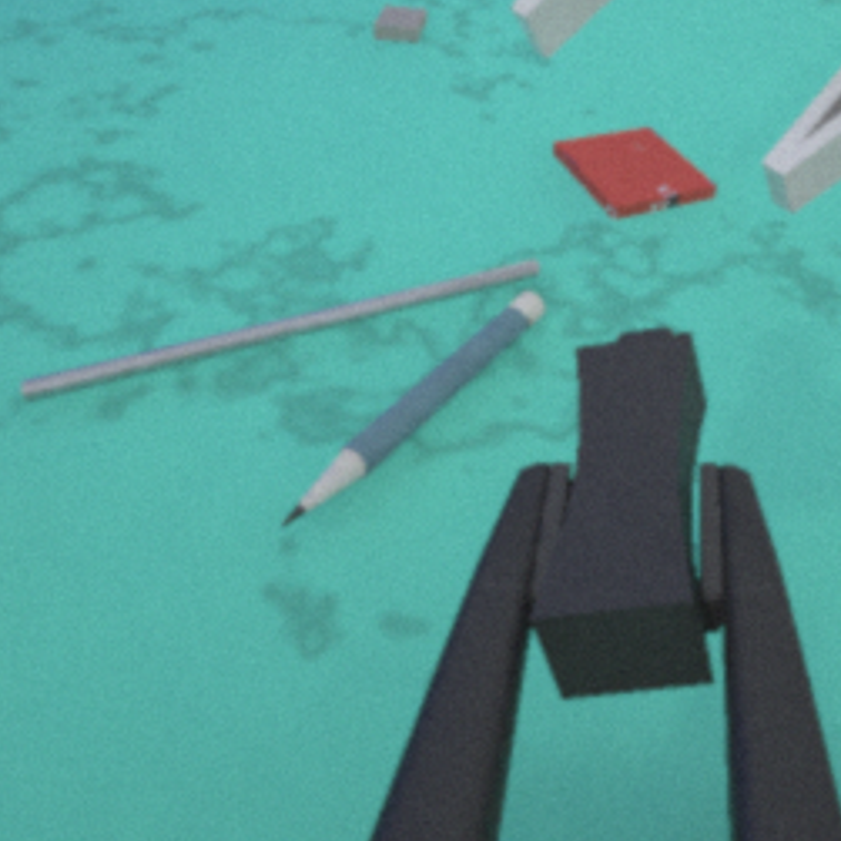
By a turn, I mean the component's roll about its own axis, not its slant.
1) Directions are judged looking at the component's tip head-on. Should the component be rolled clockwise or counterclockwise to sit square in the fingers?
Counterclockwise

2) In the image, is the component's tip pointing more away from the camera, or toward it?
Away
